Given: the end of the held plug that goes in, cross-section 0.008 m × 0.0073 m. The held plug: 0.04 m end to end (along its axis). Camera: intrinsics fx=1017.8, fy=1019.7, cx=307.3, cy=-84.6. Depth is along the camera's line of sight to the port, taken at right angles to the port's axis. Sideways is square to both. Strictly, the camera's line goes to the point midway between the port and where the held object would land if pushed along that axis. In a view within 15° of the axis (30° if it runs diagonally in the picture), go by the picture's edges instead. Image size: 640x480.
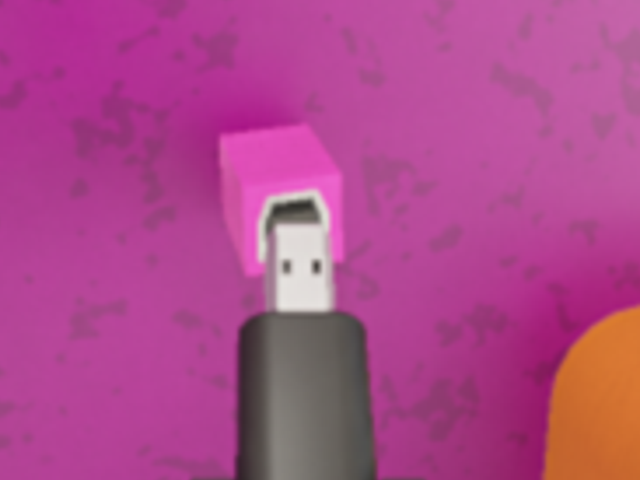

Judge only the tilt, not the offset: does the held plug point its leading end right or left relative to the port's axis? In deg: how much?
right, 22 degrees
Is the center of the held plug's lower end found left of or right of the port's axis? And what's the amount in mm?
left, 0.3 mm
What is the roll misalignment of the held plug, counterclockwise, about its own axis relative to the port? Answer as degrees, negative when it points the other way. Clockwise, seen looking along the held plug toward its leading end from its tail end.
-1
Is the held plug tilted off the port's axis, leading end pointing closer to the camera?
yes
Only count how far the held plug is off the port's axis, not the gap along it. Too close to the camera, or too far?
Too close.
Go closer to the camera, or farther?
Farther.
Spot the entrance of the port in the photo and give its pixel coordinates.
(293, 224)
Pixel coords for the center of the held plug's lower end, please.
(297, 238)
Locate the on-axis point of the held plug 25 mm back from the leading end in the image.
(304, 452)
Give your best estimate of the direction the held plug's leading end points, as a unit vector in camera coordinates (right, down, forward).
[-0.04, -0.68, 0.73]
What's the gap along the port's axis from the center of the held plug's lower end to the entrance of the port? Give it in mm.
11.9 mm
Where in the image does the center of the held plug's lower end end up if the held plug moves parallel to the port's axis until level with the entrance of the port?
(276, 196)
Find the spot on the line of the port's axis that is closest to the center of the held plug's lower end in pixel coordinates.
(316, 269)
